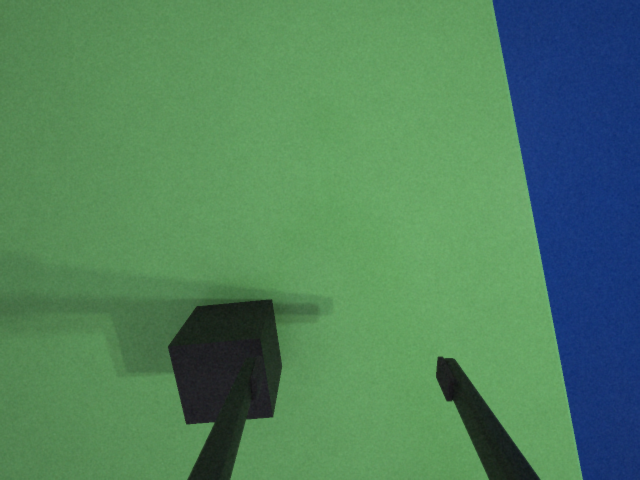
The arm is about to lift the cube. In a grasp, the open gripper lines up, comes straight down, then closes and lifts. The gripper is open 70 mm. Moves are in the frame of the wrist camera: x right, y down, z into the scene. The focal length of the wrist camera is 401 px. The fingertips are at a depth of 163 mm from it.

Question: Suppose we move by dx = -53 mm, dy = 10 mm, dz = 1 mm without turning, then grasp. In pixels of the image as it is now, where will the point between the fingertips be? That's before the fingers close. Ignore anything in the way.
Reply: (219, 390)

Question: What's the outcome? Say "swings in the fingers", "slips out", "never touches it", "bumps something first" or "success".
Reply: never touches it
